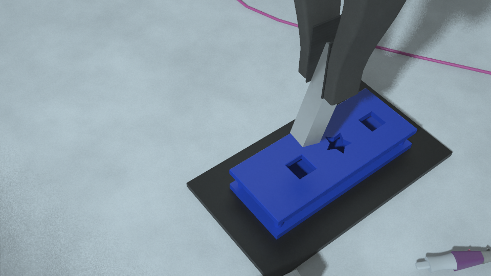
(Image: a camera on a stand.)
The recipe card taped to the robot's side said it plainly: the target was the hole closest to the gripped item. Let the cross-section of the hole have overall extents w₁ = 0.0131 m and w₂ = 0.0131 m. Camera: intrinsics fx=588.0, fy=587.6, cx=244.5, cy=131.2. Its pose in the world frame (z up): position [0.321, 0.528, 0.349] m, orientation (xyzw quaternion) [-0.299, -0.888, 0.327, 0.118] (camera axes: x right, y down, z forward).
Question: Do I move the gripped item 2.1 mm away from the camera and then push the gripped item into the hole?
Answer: No. That move goes the wrong way. Tilt the gripped item's top 12° left and 12° towards the camera, pivoting on its tip. Twist it 6° counterclockwise, as seen from its top. Shift the gripped item 2.1 mm towards the camera. Then slide it straight in.
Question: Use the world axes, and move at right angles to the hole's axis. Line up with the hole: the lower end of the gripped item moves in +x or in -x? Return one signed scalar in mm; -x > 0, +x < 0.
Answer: -1.4
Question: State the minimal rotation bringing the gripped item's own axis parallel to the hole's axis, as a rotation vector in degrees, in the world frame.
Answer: [1, 17, 0]
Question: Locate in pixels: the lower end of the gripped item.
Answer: x=304, y=137
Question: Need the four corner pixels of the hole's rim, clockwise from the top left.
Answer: x=285, y=164, x=302, y=154, x=316, y=168, x=299, y=178
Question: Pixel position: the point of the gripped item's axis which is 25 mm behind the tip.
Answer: x=319, y=103
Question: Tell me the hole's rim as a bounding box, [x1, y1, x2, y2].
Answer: [285, 154, 316, 178]
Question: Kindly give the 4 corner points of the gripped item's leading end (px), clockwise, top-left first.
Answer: x=289, y=132, x=306, y=128, x=319, y=142, x=302, y=147
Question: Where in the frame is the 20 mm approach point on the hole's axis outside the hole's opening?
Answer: x=303, y=145
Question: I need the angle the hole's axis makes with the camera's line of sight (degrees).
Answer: 38°
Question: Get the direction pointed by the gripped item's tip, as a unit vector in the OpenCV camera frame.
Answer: [-0.25, 0.74, 0.62]
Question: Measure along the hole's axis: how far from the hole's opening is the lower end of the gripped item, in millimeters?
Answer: 24.2 mm
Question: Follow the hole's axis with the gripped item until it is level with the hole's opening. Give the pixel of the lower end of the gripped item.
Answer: x=301, y=163
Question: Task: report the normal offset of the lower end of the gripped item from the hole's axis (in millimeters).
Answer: 2.1 mm
